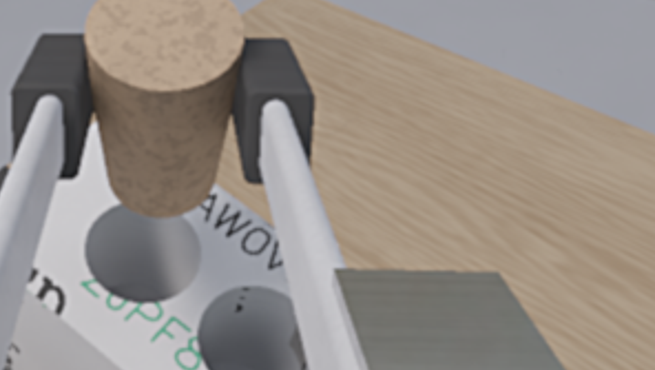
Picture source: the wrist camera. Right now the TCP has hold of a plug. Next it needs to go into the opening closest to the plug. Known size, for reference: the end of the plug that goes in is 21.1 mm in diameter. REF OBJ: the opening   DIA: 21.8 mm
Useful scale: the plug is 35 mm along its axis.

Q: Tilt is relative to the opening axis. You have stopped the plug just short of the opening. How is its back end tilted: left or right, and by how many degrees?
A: Left, 5°
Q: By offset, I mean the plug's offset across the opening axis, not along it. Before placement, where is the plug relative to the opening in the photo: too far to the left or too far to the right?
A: It's too far to the right.
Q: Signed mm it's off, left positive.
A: -1 mm
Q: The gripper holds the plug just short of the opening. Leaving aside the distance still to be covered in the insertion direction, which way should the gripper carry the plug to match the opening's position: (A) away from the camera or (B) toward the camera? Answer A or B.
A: B
